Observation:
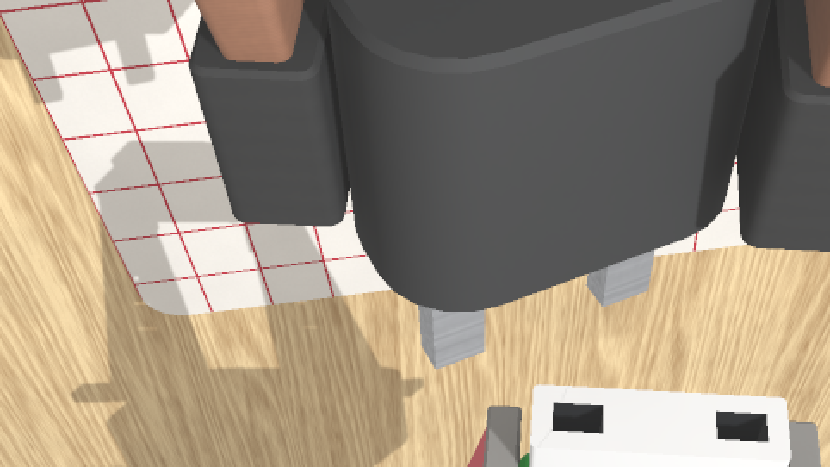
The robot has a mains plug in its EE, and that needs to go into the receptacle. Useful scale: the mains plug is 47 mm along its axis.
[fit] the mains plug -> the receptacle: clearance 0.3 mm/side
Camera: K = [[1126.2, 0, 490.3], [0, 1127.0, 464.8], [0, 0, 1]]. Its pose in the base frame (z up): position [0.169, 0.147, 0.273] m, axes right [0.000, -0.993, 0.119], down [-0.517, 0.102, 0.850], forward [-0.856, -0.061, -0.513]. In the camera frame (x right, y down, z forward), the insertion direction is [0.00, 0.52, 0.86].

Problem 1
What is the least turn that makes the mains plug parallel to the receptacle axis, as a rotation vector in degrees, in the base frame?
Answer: [0, -3, 1]
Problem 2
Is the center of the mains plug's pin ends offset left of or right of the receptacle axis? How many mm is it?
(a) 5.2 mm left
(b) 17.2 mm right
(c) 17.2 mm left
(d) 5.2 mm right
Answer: c
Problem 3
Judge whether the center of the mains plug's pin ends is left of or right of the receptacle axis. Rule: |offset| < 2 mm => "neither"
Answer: left
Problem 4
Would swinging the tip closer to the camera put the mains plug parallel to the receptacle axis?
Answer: no
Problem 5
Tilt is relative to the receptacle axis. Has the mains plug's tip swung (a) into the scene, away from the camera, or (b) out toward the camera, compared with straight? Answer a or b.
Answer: b
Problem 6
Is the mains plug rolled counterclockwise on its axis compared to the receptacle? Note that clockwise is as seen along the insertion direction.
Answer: yes
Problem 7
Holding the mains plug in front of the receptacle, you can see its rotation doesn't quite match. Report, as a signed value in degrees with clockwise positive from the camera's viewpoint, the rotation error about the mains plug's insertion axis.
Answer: -30 degrees
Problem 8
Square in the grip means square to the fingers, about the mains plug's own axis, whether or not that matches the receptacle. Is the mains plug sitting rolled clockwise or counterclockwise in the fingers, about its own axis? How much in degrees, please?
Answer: 30° counterclockwise
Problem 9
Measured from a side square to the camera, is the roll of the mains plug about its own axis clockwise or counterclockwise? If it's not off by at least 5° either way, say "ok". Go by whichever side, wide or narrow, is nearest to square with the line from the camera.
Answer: counterclockwise
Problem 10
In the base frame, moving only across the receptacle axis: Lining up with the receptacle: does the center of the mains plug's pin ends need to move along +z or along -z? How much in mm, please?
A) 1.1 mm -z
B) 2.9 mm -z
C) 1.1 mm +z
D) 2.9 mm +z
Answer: D
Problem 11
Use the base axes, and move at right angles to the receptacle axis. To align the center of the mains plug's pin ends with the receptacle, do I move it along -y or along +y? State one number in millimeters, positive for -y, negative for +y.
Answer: 17.1
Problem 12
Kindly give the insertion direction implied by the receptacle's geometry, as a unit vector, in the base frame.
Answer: [-1.00, 0.00, 0.00]
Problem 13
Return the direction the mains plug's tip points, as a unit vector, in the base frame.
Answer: [-1.00, 0.01, 0.06]
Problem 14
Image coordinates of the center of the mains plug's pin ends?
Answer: [536, 320]
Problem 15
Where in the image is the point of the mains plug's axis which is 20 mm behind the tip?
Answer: [543, 191]
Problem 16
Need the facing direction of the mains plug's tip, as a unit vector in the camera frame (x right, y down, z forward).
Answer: [0.00, 0.57, 0.82]
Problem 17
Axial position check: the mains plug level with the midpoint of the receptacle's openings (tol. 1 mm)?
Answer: no
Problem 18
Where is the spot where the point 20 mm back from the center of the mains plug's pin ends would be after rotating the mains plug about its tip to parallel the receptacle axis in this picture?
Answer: [543, 200]
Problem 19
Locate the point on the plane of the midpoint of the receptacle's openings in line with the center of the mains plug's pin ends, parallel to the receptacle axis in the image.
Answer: [531, 416]
